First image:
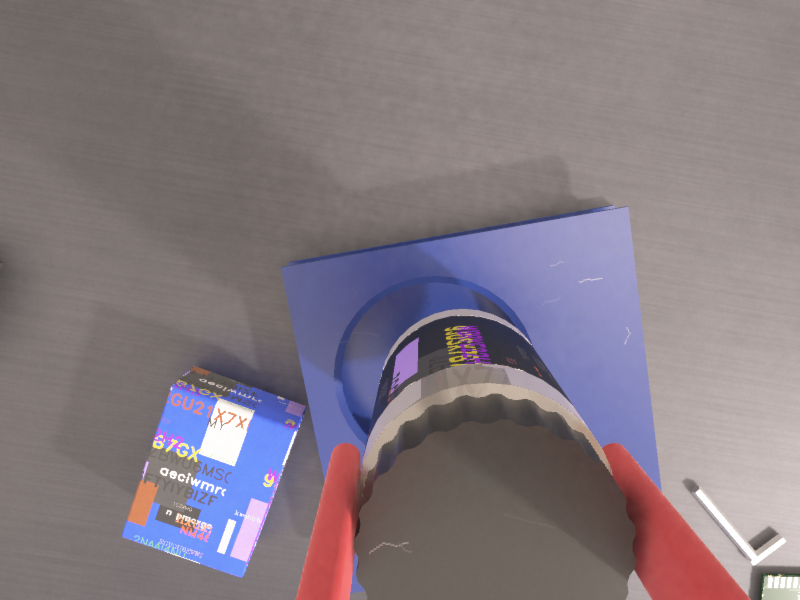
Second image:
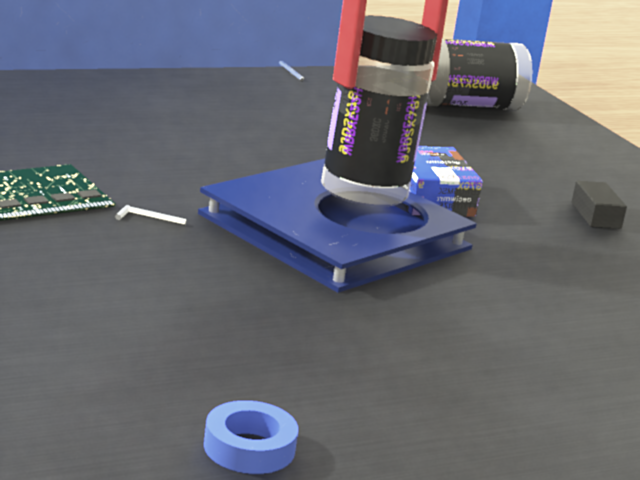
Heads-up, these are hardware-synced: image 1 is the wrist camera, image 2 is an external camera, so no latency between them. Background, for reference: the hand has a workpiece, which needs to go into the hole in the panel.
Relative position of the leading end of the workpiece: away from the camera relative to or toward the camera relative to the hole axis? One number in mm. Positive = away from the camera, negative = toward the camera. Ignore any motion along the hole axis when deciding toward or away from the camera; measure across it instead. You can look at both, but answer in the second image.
-4
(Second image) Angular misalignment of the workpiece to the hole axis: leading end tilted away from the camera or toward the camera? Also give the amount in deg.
1° toward
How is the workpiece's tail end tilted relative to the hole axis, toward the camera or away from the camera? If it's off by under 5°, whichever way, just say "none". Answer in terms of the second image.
none
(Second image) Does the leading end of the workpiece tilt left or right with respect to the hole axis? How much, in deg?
1° left
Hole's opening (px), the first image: [435, 376]
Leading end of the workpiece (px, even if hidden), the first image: [461, 387]
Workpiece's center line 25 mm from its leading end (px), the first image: [467, 419]
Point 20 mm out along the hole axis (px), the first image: [439, 398]
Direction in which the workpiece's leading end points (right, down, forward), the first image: [0.03, -0.17, 0.99]
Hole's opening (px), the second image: [371, 209]
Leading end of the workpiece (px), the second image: [364, 191]
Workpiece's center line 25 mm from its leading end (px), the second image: [373, 142]
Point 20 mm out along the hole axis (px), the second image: [377, 172]
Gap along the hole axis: 11 mm
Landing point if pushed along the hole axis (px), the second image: [361, 211]
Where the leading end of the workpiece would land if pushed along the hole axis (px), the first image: [458, 376]
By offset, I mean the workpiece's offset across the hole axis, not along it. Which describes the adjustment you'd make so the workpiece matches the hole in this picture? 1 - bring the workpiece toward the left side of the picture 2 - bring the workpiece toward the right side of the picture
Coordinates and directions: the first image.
1
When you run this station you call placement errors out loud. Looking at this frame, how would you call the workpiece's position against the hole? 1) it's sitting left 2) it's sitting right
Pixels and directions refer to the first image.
2
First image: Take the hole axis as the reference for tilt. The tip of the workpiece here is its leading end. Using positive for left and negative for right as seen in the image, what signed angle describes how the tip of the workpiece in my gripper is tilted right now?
-2°
